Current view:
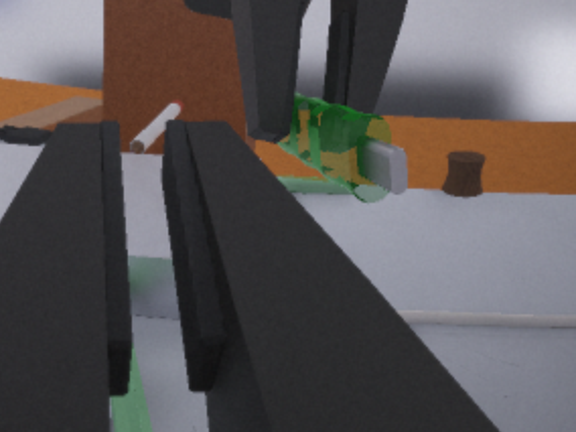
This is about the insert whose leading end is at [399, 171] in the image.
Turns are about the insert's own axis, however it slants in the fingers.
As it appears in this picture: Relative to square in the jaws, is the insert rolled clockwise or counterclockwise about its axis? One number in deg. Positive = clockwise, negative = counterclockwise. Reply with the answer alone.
-19
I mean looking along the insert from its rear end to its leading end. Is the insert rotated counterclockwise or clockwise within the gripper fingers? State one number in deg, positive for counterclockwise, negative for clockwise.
-19
